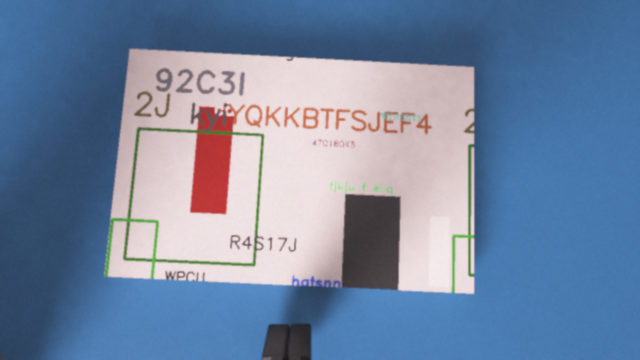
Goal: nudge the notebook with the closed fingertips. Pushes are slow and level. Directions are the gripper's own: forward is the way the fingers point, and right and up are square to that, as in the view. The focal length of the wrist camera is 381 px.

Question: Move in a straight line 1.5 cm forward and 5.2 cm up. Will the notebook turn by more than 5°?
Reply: No

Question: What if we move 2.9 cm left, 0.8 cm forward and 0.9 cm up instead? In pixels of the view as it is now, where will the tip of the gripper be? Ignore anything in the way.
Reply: (222, 308)

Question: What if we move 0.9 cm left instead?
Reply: (269, 338)

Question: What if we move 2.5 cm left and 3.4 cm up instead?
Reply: (225, 258)

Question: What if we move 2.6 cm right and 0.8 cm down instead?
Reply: (352, 353)
